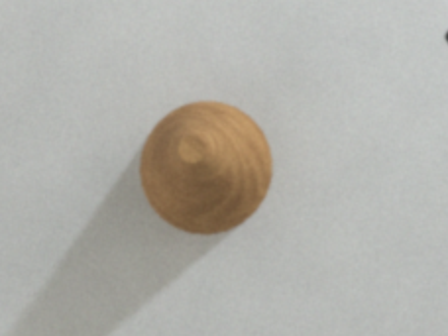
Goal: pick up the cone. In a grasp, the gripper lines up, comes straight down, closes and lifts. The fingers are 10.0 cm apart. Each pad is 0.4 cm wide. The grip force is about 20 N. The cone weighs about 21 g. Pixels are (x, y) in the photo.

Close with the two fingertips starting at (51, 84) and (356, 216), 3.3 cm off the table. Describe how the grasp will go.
It's held firmly, and lifts cleanly.
